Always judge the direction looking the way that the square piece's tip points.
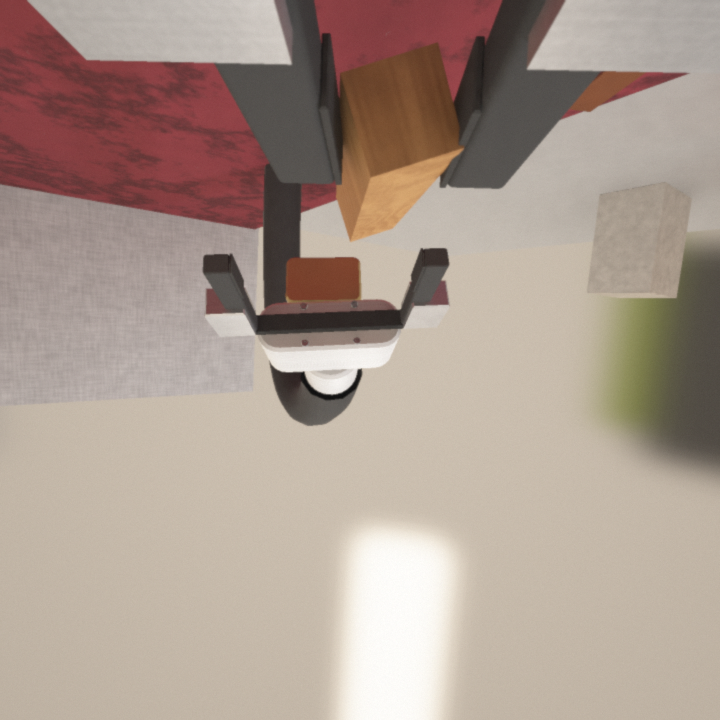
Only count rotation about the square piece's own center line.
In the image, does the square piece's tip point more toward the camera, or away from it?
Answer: away
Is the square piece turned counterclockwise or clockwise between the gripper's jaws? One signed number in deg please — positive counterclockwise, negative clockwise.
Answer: 20
